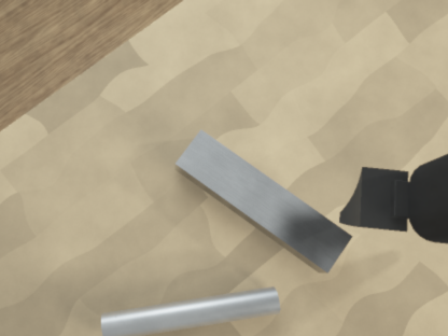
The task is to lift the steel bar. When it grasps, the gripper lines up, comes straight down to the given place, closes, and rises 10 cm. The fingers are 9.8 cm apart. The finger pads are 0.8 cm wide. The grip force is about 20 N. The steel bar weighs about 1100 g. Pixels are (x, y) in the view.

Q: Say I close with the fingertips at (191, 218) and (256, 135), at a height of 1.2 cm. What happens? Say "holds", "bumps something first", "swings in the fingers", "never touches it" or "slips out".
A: swings in the fingers
